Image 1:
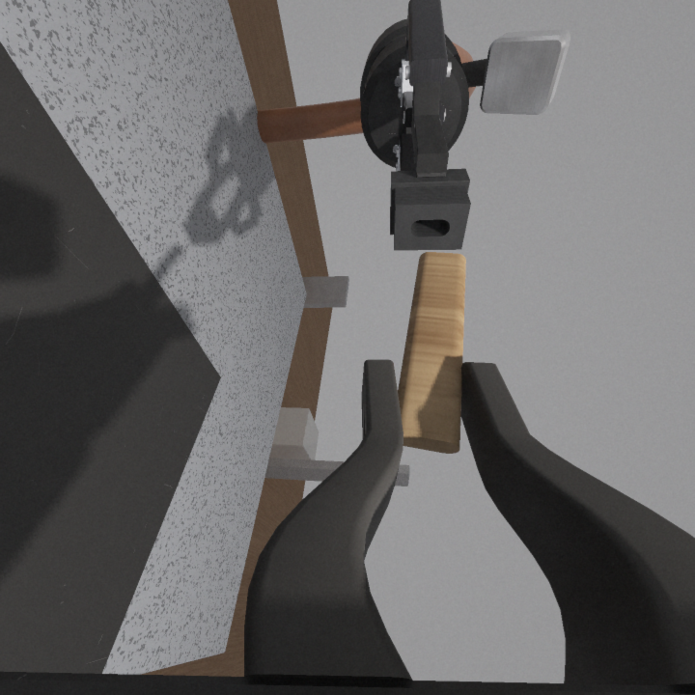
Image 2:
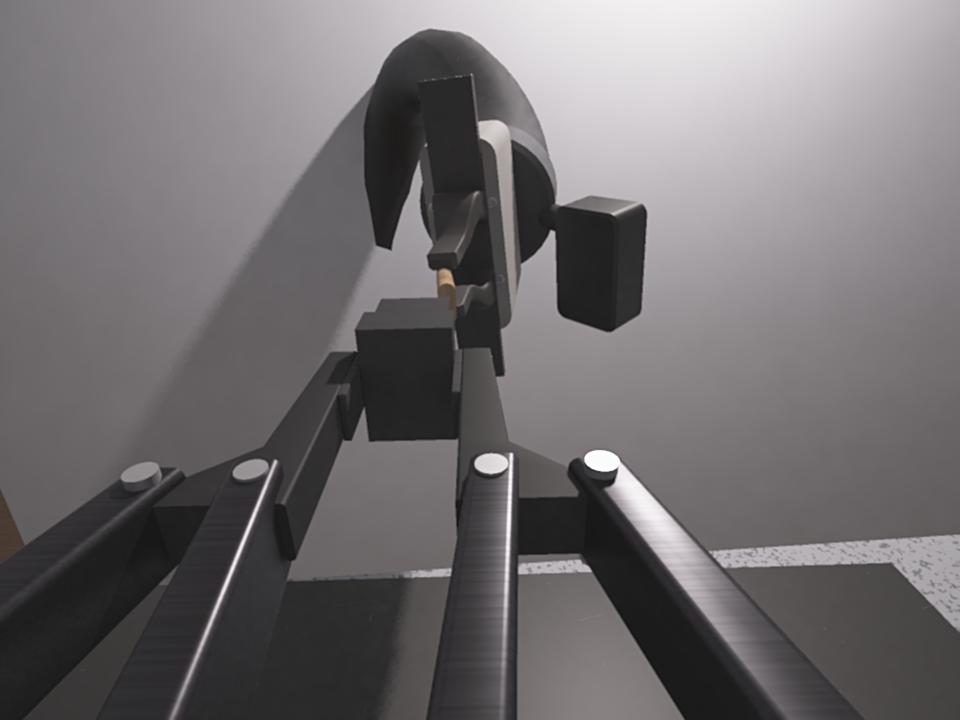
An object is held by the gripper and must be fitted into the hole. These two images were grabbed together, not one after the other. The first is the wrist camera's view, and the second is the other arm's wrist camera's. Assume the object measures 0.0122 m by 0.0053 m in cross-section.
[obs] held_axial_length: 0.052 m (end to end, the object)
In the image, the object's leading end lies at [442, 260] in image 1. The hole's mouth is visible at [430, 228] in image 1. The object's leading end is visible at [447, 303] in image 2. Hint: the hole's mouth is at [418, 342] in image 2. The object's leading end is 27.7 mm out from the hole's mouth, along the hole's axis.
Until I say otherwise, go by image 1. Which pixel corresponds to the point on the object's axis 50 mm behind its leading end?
[425, 435]
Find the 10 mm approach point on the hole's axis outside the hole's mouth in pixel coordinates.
[432, 244]
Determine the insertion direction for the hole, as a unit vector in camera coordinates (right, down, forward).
[0.09, -0.74, 0.67]
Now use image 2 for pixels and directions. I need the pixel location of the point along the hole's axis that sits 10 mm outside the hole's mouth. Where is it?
[422, 328]
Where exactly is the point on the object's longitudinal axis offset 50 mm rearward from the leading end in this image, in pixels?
[443, 280]
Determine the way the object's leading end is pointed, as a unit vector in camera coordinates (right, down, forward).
[0.09, 0.28, -0.96]
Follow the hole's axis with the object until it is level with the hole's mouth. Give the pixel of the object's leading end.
[442, 340]
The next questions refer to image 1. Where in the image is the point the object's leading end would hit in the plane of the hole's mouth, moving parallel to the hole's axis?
[433, 211]
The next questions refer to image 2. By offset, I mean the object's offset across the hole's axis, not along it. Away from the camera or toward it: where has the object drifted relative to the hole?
Toward it
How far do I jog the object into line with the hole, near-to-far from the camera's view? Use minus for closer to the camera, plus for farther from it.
+1.8 mm
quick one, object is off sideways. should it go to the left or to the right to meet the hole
to the left
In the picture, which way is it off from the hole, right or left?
right
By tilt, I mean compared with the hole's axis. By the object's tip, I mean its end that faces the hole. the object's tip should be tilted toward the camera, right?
no
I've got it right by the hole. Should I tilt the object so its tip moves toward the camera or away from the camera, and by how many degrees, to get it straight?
Tip away from the camera, 9°
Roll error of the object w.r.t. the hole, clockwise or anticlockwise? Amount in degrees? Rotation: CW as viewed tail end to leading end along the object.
anticlockwise, 1°
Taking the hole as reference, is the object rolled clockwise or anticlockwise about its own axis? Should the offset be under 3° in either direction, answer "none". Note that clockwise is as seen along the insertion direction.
none
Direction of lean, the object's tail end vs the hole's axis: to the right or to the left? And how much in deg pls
left, 3°
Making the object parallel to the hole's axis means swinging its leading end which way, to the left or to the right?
left
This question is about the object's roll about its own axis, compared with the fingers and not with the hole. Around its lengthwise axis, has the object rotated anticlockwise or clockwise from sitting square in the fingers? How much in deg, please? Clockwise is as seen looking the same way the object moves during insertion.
anticlockwise, 7°
